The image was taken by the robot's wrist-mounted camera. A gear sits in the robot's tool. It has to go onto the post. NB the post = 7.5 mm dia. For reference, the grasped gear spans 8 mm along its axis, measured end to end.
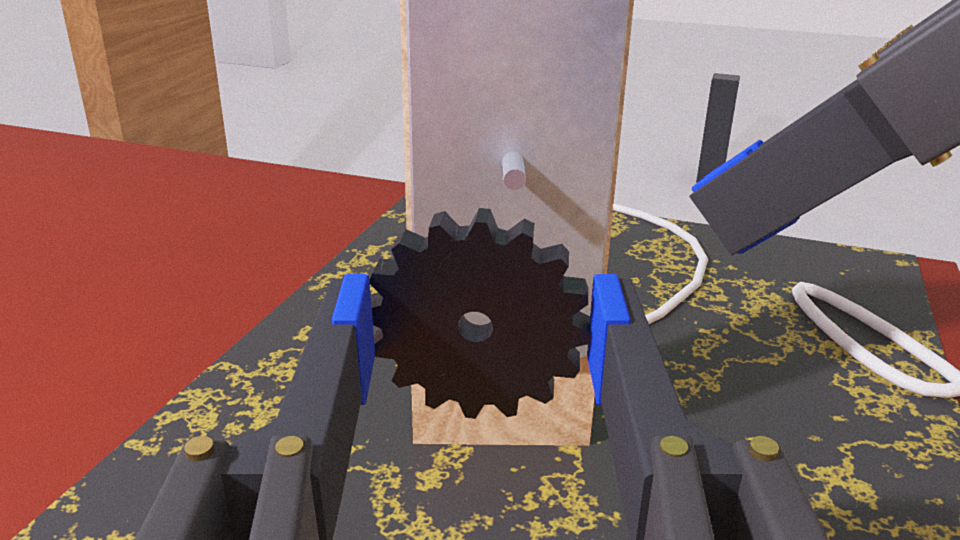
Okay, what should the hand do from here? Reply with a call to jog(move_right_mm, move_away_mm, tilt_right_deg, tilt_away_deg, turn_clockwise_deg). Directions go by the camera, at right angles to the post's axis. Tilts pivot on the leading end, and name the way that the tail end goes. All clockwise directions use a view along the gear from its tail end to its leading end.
jog(12.1, -0.2, 7, 0, 0)

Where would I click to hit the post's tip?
[514, 179]

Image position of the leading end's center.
[479, 310]

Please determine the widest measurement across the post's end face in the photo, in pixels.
22 px

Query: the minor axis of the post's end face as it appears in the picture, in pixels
21 px

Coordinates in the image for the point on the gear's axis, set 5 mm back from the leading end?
[476, 320]

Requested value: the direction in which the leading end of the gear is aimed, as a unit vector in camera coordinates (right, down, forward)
[0.12, -0.46, 0.88]

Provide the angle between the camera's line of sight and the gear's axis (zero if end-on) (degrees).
31°

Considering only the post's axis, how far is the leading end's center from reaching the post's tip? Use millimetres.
84.4 mm

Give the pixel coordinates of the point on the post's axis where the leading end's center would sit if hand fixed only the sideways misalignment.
[528, 307]
